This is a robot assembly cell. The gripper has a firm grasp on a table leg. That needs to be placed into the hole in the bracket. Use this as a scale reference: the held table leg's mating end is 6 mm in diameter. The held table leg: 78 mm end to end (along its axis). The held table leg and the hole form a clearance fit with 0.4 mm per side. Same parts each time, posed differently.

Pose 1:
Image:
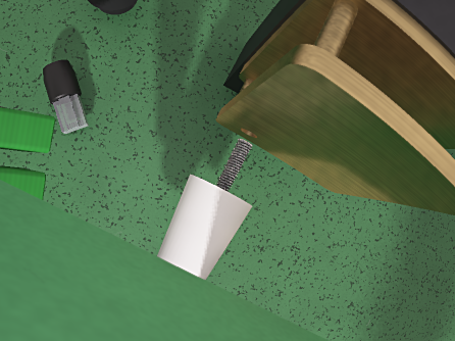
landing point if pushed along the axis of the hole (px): (248, 135)
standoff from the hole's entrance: 0.0027 m

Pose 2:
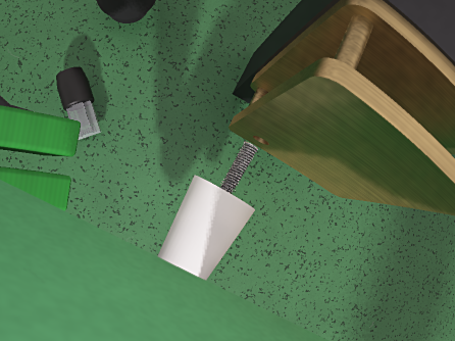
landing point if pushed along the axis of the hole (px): (255, 136)
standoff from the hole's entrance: 0.0037 m
